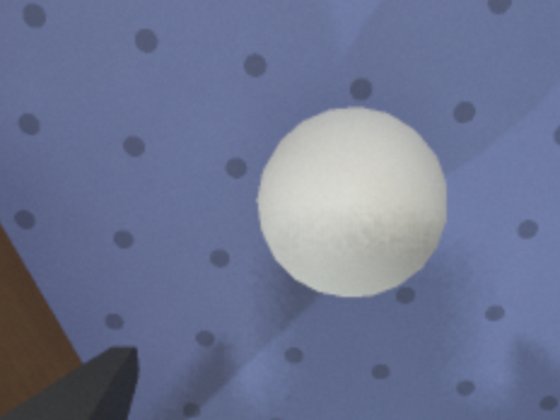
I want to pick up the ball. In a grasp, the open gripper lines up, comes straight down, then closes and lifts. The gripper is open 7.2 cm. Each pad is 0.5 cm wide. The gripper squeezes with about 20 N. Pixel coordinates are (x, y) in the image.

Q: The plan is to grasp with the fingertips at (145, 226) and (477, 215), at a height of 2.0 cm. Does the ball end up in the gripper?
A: Yes
